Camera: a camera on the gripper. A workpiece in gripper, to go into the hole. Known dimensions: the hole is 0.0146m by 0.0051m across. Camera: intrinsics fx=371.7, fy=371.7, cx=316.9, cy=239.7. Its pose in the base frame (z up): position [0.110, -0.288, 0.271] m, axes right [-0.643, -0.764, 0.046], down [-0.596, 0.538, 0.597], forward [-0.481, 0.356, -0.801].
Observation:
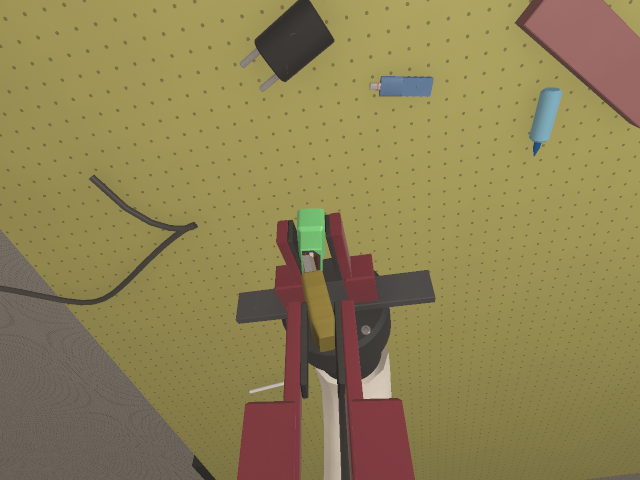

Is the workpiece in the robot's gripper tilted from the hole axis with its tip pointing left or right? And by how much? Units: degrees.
10° left
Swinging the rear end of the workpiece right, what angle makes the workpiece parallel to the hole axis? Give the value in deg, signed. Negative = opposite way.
-10
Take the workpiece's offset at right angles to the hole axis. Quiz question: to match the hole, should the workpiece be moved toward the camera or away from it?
Away from it
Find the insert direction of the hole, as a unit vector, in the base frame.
[0.13, -0.15, -0.98]
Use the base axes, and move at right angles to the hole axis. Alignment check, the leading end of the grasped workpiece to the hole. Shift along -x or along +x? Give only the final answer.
-x
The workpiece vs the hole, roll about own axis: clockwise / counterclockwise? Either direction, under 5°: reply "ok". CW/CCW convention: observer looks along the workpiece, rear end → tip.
ok
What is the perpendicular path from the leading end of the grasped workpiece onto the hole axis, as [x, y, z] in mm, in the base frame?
[-3.0, 0.8, -0.5]
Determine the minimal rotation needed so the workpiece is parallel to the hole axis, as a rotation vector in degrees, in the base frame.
[-8, 6, -2]
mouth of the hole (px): (311, 263)
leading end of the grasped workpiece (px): (308, 265)
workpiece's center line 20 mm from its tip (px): (318, 306)
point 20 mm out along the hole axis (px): (312, 304)
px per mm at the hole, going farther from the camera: 1.5
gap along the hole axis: 3.2 mm
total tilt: 10°
